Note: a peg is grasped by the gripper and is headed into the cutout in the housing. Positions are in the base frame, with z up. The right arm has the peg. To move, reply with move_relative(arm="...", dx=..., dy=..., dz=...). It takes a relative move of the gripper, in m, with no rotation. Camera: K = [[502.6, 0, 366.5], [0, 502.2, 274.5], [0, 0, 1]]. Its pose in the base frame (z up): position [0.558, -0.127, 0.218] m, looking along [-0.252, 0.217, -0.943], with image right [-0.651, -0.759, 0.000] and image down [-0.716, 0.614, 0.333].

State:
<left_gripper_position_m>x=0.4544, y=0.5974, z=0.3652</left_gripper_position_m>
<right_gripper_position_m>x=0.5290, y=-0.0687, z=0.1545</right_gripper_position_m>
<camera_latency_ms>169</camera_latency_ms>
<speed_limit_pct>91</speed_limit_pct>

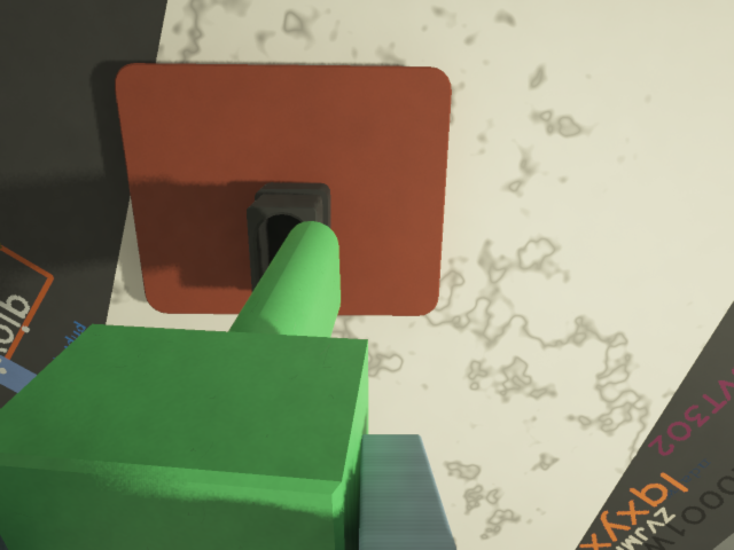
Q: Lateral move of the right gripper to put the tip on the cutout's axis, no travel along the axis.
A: move_relative(arm="right", dx=0.0044, dy=0.0135, dz=0.0000)
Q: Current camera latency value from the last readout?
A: 169 ms
